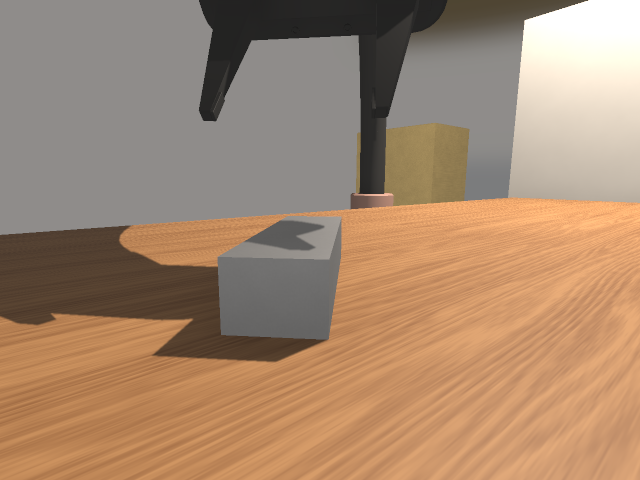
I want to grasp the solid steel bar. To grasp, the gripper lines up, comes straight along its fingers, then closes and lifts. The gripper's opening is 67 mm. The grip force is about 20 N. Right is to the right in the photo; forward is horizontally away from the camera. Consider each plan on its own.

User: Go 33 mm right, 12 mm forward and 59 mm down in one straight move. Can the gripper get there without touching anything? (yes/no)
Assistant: no

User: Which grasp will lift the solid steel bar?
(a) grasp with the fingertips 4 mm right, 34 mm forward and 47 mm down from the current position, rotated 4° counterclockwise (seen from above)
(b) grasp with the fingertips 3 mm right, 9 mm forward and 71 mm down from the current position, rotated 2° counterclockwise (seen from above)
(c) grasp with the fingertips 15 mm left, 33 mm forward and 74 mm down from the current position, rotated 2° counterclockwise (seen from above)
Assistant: (b)

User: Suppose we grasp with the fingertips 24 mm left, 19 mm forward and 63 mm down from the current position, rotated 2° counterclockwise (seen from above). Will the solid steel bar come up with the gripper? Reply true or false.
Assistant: false

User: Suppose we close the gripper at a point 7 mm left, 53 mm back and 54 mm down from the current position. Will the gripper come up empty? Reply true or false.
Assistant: true

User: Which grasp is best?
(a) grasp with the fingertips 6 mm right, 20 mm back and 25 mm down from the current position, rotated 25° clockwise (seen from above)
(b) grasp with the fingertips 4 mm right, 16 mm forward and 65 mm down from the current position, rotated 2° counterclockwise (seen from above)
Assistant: (b)

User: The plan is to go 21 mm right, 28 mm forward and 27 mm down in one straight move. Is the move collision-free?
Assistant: Yes.
